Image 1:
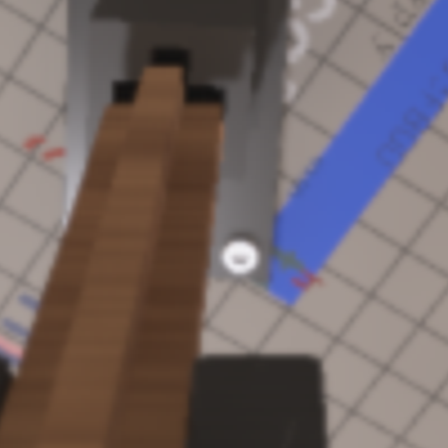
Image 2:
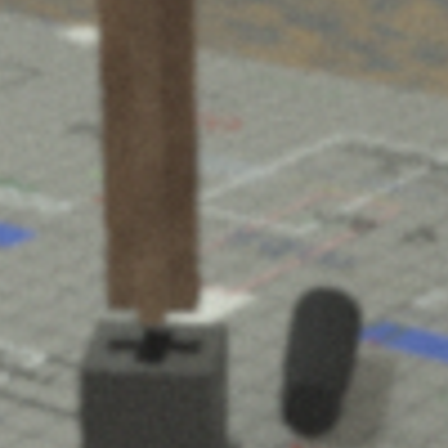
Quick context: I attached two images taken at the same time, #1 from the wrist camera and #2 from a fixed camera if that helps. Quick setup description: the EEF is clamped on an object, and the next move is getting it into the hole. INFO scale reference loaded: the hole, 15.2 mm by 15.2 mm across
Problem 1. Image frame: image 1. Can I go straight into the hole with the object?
No. Roll the object 4 degrees clockwise, as seen from its rear end. Then slide it straight in.
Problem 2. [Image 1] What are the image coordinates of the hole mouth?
(168, 101)
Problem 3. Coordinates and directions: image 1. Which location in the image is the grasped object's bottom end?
(165, 119)
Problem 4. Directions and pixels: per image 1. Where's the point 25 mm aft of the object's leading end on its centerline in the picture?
(145, 209)
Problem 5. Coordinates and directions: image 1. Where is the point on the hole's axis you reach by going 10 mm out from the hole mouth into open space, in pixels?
(162, 131)
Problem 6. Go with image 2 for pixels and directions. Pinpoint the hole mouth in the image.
(154, 345)
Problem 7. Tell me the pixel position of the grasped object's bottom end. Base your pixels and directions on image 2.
(154, 308)
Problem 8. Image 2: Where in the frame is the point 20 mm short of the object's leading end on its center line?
(151, 189)
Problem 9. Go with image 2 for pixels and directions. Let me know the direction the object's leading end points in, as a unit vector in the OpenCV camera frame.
[0.01, 0.92, 0.39]
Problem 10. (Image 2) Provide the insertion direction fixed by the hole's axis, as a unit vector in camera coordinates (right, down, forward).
[0.01, 0.92, 0.40]
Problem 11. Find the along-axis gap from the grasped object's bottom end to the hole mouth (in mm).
6.5
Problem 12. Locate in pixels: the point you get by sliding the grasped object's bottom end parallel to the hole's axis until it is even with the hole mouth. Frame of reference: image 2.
(154, 346)
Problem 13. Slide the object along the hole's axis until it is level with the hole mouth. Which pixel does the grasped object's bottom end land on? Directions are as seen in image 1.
(168, 100)
